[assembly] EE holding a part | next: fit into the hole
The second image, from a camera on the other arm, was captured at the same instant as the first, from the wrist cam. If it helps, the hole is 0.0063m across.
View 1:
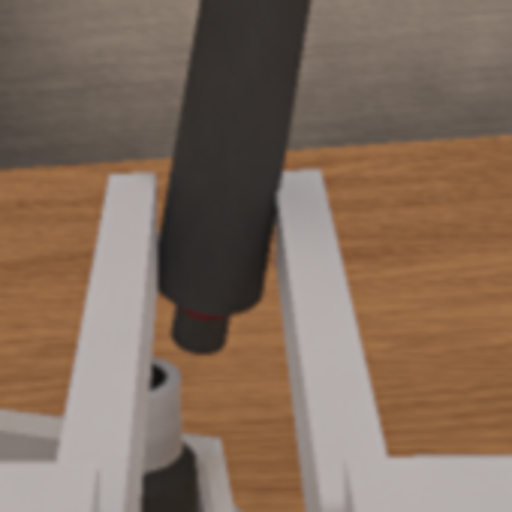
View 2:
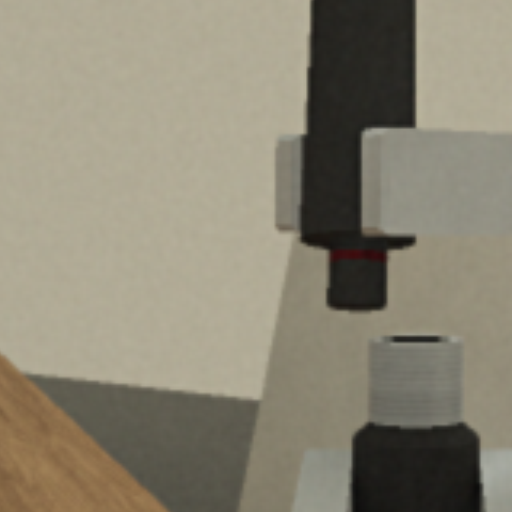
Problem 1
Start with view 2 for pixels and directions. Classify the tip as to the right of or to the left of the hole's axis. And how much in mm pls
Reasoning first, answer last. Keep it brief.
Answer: Tip at (356, 307), hole at (415, 339)
Gap along the axis ≈ 2.6 mm
Pushed straight in, it lands at (356, 335)
Its miss has a component of 59.2 px to the left
Scale that way ≈ 10.76 px/mm
Offset = 59.2 / 10.76 = 5.5 mm
=> 5.5 mm left

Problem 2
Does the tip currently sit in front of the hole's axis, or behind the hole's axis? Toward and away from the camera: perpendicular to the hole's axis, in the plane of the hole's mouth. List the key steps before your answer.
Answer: View 2: tip at (356, 307), hole at (415, 339)
View 1: tip at (198, 339), hole at (135, 377)
Let g be the gap along the axis, d the offset away from view 2's camera, and s the offset to the right in view 2
s ≈ -5.5 mm
In view 2 it looks 2.9 mm out along the axis: 1.0 g + 0.1 d = 2.9
In view 1 it looks 6.3 mm across the axis (right is positive): 0.8 d - 0.6 s = 6.3
Solving: g = 2.5 mm, d = 3.8 mm
=> behind

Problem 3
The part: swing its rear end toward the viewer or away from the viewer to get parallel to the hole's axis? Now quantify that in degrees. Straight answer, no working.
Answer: 12° toward
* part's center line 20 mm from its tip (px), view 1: (228, 158)
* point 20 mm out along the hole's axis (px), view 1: (129, 181)
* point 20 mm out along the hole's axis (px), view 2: (415, 121)
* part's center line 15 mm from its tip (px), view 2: (360, 153)
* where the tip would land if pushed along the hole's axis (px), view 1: (198, 363)

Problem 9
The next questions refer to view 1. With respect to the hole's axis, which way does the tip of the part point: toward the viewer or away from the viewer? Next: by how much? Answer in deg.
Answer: 8° away

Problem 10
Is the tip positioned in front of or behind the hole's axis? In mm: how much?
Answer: 2.3 mm behind
